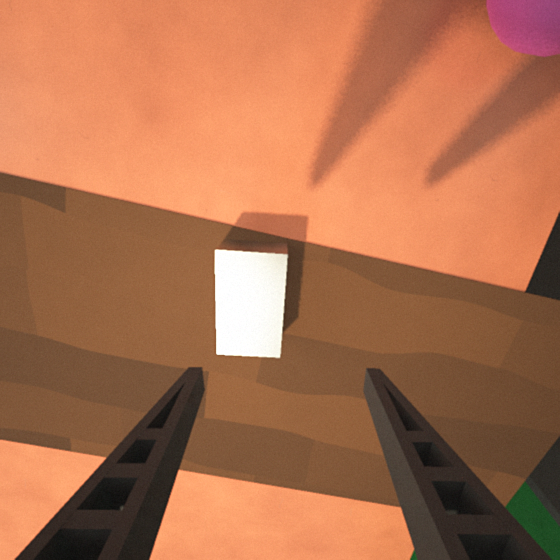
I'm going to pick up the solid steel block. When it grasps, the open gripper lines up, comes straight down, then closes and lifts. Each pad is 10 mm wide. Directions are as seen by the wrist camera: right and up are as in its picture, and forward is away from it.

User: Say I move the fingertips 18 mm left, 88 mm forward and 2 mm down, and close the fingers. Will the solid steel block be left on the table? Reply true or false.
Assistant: false

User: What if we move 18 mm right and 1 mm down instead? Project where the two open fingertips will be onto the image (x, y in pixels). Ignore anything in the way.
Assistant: (254, 381) and (415, 382)

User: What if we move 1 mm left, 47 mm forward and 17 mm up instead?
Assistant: (226, 314) and (336, 314)
